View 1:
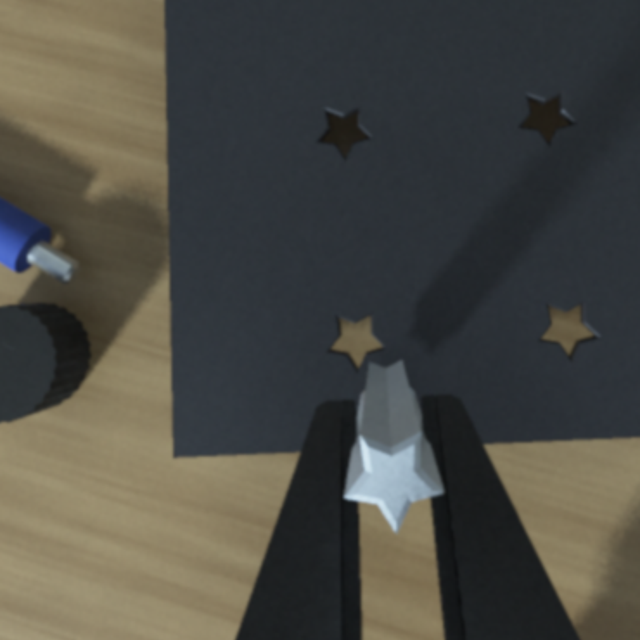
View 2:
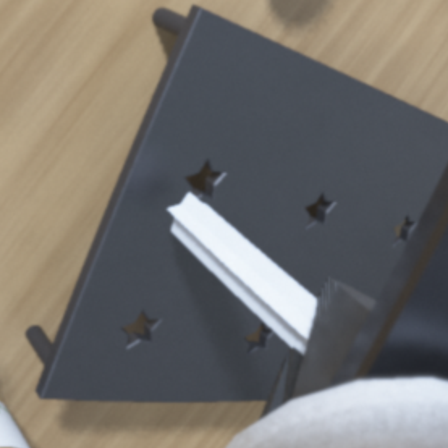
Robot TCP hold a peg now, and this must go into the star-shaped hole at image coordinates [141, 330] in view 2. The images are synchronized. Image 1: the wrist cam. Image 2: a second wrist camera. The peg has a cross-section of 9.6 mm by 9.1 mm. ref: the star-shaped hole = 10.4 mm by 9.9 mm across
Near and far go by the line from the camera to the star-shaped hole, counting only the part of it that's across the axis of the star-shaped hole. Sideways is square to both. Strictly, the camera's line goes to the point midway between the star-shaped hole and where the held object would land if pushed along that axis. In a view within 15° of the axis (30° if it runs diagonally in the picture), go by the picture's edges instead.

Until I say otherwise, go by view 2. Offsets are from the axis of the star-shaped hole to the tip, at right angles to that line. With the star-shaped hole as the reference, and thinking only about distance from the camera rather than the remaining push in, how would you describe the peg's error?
Closer to the camera than the target

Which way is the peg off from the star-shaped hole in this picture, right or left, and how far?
Right, 26.4 mm

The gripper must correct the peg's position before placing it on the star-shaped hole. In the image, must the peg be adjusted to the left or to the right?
To the left

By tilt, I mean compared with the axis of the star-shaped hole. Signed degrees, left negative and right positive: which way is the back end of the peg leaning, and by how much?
-2°

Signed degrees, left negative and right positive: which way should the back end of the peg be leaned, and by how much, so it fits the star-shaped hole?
+2°

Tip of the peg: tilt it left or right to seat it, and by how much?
Left by 2°
